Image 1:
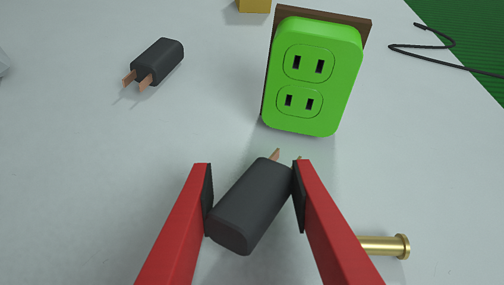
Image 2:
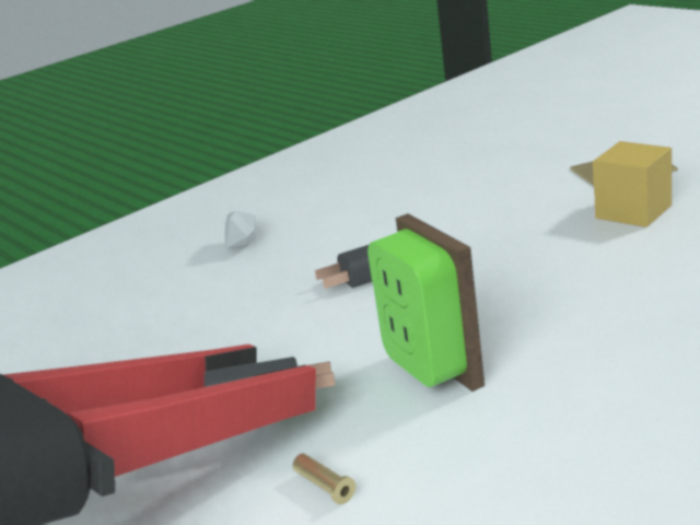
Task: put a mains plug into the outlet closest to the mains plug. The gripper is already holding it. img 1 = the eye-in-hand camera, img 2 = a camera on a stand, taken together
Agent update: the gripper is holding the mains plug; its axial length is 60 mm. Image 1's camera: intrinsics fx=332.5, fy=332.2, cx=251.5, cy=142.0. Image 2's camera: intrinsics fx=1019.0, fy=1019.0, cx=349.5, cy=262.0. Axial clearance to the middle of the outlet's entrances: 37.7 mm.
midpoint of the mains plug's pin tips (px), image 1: (289, 156)
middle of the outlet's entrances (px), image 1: (298, 102)
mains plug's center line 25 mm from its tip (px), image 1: (266, 185)
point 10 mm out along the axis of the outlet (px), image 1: (297, 112)
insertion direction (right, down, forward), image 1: [0.18, -0.66, 0.73]
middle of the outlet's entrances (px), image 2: (398, 329)
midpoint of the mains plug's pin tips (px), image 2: (332, 372)
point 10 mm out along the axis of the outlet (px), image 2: (381, 336)
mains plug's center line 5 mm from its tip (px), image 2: (322, 374)
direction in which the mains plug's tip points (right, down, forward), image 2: [0.98, -0.16, 0.09]
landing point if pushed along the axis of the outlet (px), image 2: (400, 344)
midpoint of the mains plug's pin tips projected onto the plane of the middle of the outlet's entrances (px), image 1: (295, 113)

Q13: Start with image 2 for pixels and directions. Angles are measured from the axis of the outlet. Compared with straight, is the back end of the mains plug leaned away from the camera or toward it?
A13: Away from the camera

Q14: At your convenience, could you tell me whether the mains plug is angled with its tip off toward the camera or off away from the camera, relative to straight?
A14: Toward

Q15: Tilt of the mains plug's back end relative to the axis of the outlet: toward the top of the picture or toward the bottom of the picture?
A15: up

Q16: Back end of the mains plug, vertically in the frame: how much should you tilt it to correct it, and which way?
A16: 13.2°, down

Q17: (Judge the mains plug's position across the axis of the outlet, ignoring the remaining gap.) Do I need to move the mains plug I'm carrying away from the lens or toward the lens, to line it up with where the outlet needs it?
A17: I need to move it toward the lens.

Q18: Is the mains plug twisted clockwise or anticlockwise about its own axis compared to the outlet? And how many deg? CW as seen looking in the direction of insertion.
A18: 6.6 degrees anticlockwise
